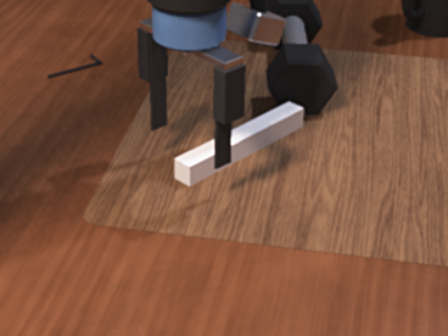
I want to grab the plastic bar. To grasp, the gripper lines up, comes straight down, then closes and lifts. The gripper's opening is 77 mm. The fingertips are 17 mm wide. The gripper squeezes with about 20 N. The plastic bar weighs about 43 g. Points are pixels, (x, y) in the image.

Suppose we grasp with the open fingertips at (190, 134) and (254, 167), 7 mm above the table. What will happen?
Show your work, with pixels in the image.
Way in: clear.
The fingers overlap it by 12 mm from their tips.
Width at the pads: 17 mm
Once gripped, the pads press on it head-on.
Weight: about 43 g
Center of mass: (241, 141), 20 mm horizontally from the middle of where it's gripped
The pads can hold that.
Answer: It's held firmly, and lifts cleanly.
